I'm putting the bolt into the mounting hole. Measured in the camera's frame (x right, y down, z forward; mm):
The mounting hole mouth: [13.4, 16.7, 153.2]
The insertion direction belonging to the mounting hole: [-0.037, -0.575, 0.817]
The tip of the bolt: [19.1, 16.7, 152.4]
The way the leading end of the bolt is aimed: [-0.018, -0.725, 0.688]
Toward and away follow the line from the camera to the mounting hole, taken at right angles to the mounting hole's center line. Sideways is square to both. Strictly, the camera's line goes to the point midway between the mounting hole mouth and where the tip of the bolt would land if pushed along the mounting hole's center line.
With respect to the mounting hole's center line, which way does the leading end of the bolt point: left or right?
right
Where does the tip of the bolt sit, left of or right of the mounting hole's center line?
right
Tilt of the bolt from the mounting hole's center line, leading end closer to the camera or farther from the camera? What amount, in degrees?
closer, 11°
